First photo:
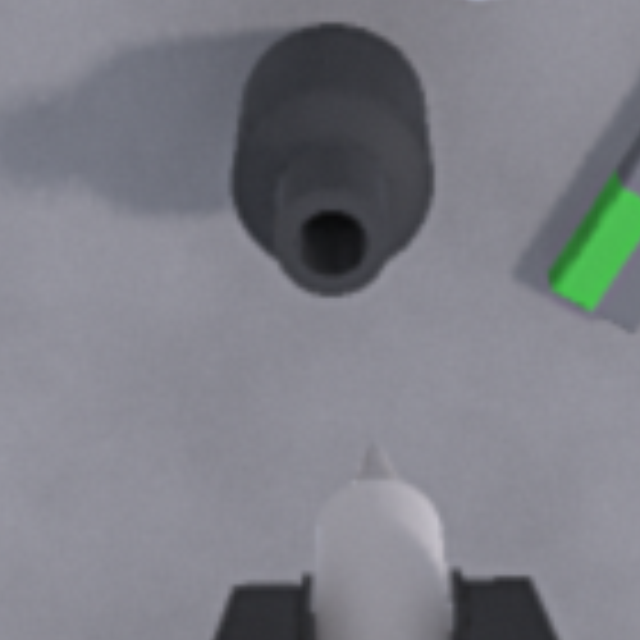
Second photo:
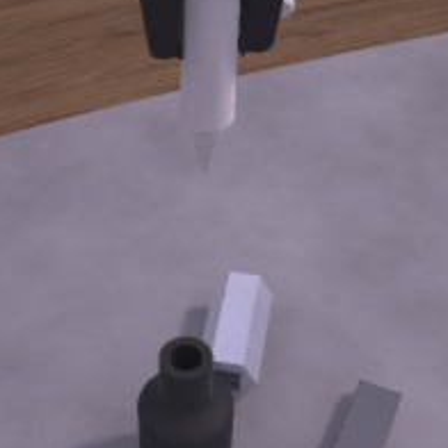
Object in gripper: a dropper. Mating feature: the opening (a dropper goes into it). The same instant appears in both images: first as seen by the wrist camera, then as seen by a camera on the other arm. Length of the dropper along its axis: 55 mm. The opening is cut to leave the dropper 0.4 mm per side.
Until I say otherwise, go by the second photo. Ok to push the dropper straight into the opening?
No. Shift the dropper 4.3 mm left and 3.7 mm closer to the camera. Then slide it straight in.
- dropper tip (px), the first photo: (374,452)
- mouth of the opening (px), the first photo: (331,243)
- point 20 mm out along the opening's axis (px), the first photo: (331,304)
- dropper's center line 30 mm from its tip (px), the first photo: (381,609)
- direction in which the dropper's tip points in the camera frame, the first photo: [0.01, -0.31, 0.95]
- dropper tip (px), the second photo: (205,172)
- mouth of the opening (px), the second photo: (185,357)
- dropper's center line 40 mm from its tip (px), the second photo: (209,28)
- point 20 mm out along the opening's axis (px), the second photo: (186,310)
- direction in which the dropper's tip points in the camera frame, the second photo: [-0.02, 0.64, 0.77]
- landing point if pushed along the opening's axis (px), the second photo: (201,347)
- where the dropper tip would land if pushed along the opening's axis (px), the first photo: (367,221)
